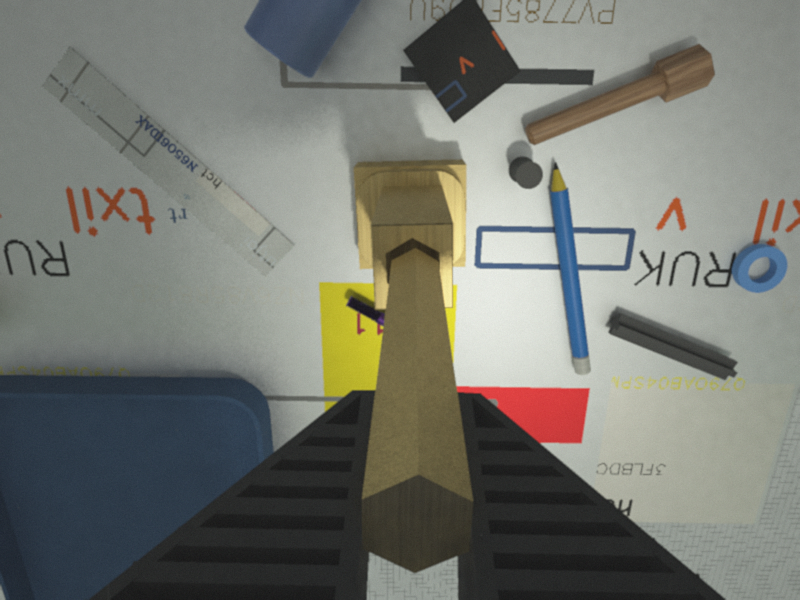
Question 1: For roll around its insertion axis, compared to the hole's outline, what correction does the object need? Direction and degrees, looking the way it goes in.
Counterclockwise 3°
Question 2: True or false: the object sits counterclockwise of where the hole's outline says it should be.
False.
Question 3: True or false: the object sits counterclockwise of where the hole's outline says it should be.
False.
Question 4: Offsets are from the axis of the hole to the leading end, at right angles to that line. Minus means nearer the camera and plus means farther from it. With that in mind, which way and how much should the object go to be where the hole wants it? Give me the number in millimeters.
-1.2 mm
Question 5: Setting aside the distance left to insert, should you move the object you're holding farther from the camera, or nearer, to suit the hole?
Nearer
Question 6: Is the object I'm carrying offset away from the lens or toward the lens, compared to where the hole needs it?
It's offset away from the lens.
